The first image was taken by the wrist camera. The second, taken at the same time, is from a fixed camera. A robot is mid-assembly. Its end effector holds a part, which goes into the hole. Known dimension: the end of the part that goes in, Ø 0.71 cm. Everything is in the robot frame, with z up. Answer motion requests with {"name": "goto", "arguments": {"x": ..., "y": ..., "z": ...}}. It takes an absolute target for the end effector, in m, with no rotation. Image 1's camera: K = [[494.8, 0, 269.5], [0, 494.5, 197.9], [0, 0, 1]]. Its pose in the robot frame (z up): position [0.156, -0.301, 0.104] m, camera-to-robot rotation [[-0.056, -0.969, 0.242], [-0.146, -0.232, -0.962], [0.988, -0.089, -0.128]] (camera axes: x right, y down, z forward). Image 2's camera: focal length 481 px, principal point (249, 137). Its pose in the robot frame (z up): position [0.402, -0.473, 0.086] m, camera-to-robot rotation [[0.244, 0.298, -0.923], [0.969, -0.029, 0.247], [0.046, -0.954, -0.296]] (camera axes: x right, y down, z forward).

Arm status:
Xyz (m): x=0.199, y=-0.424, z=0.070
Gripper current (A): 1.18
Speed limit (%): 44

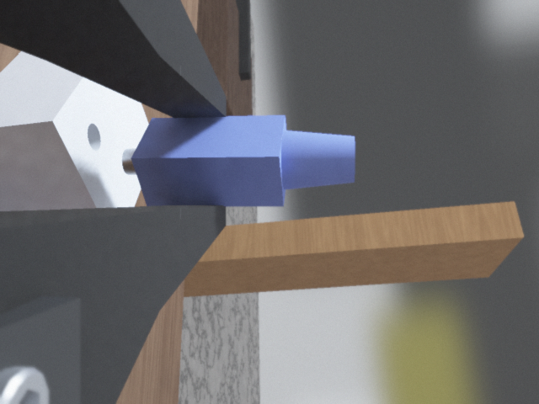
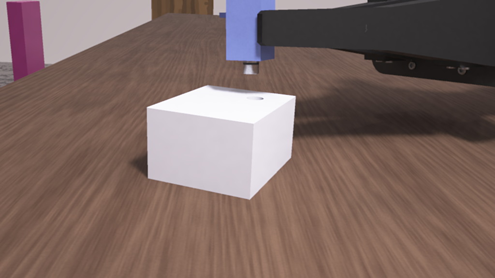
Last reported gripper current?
1.18 A
